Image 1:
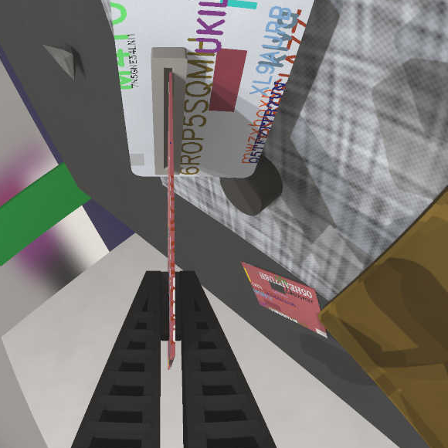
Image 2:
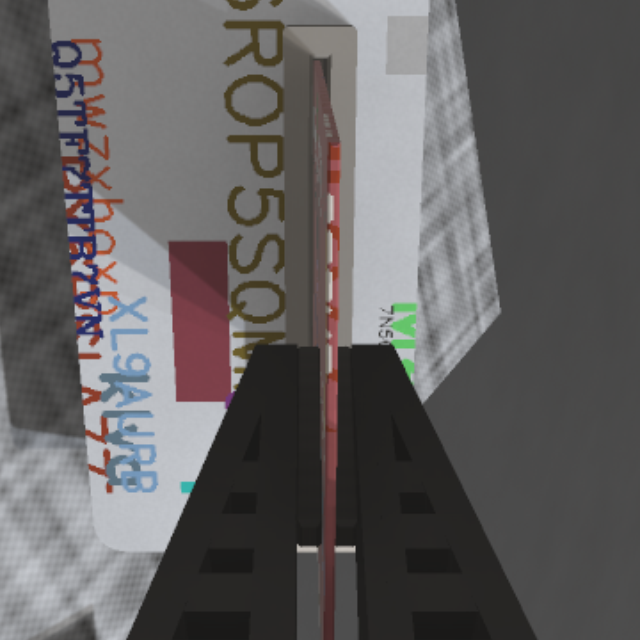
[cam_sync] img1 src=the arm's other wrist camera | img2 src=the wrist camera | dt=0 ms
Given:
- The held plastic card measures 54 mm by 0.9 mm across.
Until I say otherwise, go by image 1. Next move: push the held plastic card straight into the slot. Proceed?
Yes. It's lined up and straight, so guide it straight in.

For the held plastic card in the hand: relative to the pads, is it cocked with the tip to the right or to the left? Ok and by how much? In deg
0°
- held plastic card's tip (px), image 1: (169, 127)
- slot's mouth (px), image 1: (168, 126)
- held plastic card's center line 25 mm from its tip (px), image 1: (169, 179)
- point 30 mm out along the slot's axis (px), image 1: (168, 190)
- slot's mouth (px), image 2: (319, 234)
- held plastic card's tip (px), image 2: (316, 232)
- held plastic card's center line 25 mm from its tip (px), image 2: (318, 274)
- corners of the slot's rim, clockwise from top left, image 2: (312, 58), (327, 58), (324, 390), (311, 390)
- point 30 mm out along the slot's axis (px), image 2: (322, 287)
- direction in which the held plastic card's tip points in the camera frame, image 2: [0.00, -0.35, 0.94]
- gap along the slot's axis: 0 mm
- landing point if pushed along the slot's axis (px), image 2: (316, 232)
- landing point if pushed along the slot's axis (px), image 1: (169, 127)
